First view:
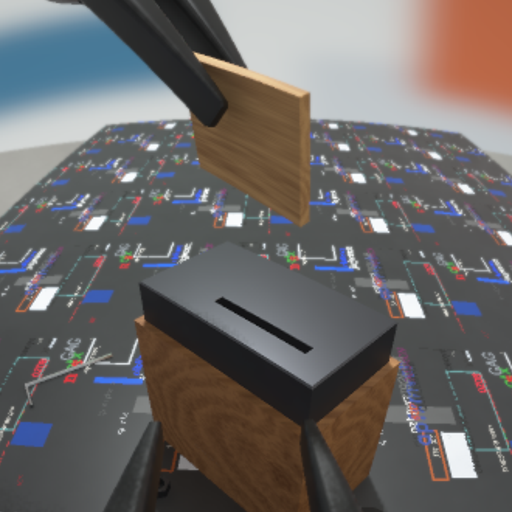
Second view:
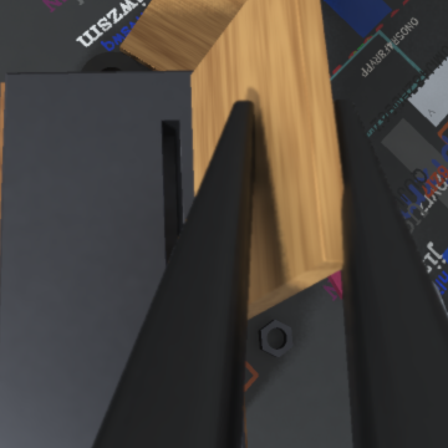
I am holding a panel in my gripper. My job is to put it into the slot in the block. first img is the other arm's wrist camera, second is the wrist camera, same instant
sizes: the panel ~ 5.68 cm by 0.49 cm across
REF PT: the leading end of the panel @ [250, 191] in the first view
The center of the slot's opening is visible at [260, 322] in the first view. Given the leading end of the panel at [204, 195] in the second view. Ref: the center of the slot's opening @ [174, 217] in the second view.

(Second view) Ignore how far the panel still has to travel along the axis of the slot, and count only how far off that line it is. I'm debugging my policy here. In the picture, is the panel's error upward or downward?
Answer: Downward
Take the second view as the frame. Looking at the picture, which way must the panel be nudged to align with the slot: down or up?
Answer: Up
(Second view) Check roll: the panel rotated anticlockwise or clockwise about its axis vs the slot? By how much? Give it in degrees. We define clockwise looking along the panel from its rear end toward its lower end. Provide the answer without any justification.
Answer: clockwise, 3°
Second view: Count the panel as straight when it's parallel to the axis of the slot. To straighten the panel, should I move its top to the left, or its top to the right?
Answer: Top to the left
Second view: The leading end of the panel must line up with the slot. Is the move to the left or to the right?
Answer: left
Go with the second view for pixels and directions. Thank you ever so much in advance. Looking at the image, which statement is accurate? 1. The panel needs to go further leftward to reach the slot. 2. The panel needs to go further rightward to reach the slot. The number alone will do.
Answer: 1
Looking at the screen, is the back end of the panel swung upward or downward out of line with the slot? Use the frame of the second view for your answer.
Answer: upward
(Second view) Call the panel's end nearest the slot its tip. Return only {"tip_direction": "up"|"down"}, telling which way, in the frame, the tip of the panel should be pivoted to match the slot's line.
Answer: {"tip_direction": "up"}
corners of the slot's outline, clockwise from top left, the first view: [214, 301], [222, 296], [313, 348], [305, 353]
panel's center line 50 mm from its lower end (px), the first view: [238, 76]
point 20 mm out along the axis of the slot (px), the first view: [261, 285]
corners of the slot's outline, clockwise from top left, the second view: [161, 120], [179, 119], [187, 321], [168, 323]
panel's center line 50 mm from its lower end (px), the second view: [311, 94]
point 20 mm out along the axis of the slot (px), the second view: [179, 206]
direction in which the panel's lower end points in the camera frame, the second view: [-0.40, 0.47, 0.78]
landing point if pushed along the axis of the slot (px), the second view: [180, 230]
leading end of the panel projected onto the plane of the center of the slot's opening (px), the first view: [252, 321]
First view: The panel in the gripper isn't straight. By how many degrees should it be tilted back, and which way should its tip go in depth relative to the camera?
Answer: 17°, tip toward the camera
